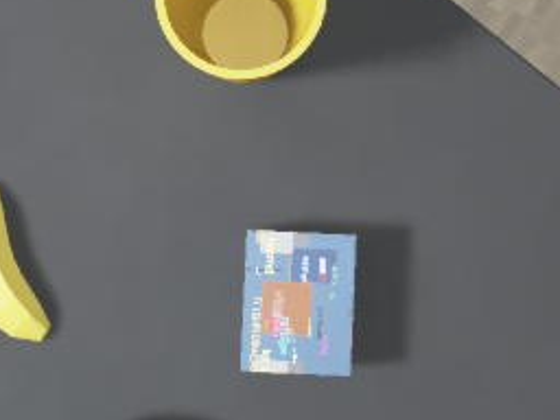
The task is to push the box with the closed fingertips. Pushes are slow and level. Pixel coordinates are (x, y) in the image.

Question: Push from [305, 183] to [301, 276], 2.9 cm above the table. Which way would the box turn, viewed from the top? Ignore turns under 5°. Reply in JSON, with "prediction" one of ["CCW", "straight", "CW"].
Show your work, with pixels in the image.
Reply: In the image, it goes mostly down.
The center of mass is at [297, 300].
The push's line passes through the center of mass.
Pushing down, through the center of mass, slides it with almost no turn.
Answer: {"prediction": "straight"}
